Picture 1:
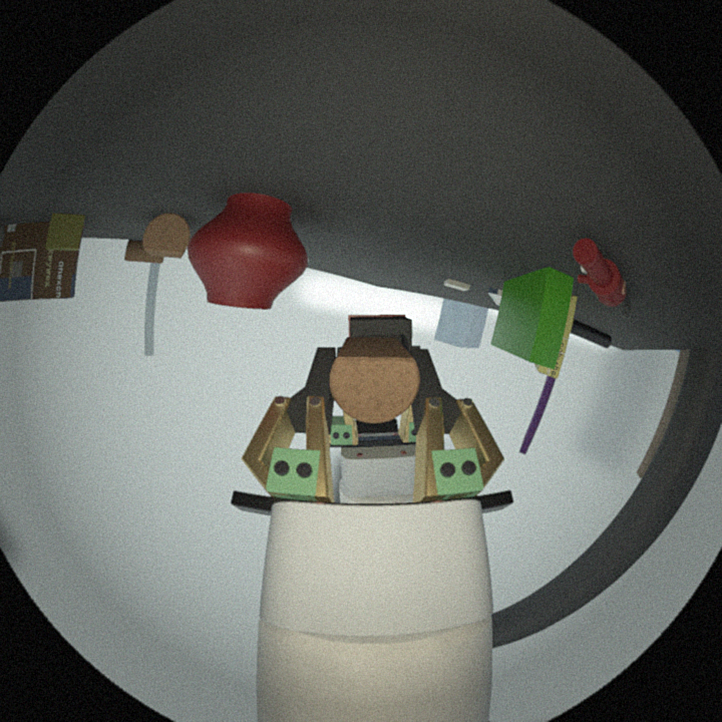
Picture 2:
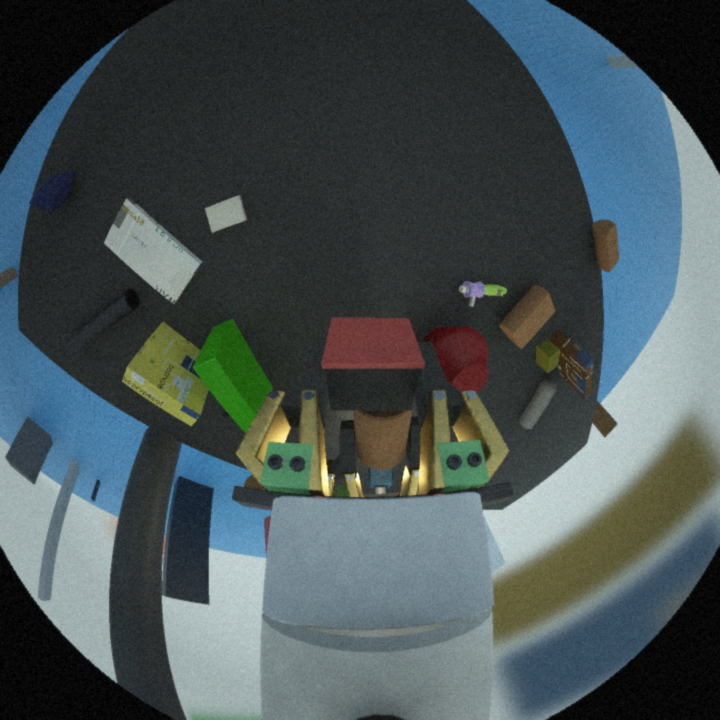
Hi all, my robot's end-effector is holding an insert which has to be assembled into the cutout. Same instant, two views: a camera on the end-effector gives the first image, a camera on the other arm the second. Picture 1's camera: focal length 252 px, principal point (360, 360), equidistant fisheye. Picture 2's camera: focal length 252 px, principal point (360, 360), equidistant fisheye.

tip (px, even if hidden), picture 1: (370, 353)
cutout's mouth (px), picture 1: (381, 350)
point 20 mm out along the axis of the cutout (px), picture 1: (385, 357)
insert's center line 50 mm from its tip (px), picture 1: (373, 375)
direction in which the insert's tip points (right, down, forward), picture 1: [0.01, -0.23, 0.97]
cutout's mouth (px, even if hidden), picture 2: (370, 384)
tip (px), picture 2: (382, 395)
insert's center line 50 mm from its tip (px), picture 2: (381, 441)
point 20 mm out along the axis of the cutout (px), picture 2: (369, 407)
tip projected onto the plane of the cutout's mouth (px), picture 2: (383, 384)
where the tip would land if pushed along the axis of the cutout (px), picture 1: (369, 350)
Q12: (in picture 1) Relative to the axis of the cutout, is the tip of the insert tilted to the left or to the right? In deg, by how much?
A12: right, 2°
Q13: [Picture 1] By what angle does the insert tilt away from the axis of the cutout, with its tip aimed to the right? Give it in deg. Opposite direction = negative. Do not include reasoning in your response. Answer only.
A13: 2
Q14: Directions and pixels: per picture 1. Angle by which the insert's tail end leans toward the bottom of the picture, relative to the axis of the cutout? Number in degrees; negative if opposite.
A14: -1
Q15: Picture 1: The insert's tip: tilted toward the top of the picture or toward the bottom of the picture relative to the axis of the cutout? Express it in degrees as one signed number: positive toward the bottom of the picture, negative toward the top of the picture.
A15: 1
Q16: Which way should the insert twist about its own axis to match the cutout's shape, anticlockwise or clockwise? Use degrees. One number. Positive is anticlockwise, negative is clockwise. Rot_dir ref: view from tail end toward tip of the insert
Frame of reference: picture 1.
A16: 2
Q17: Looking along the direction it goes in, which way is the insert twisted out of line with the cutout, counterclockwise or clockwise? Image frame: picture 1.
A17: It's twisted 2° clockwise out of line.
